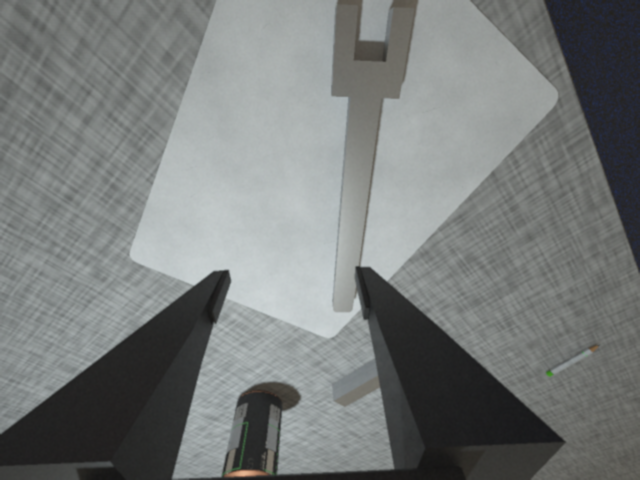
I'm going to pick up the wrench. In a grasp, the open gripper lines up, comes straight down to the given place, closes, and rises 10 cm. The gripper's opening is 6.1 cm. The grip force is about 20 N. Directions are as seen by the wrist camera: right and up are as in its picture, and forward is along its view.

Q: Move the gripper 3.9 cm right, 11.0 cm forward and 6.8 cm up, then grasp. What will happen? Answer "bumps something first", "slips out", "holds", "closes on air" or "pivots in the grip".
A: closes on air

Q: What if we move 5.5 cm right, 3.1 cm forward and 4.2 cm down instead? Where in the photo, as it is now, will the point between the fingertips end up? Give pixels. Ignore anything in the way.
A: [388, 337]

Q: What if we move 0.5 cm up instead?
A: [293, 263]
